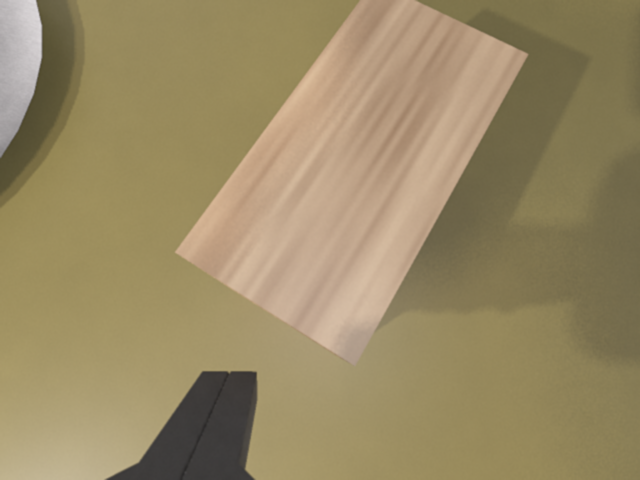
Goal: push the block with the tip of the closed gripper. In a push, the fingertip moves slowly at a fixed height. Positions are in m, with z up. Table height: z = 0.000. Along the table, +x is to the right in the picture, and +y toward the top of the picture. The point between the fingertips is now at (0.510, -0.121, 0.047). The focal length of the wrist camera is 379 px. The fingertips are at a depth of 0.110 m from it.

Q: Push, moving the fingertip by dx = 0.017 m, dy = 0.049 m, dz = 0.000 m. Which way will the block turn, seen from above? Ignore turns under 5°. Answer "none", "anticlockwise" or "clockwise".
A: clockwise

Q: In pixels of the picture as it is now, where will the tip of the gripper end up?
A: (292, 224)

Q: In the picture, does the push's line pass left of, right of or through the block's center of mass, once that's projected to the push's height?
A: Left of it

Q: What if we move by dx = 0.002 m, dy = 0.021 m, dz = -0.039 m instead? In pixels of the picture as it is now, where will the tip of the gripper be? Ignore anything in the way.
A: (259, 320)

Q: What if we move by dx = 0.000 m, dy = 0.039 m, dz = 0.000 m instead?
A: (237, 255)

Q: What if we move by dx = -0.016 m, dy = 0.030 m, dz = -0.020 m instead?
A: (202, 292)

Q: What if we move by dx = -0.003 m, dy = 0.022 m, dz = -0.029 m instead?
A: (241, 317)

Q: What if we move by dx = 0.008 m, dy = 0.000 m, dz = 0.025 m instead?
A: (238, 397)

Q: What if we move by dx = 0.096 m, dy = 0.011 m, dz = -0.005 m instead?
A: (542, 348)

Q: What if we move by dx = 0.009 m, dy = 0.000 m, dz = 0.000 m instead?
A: (261, 385)
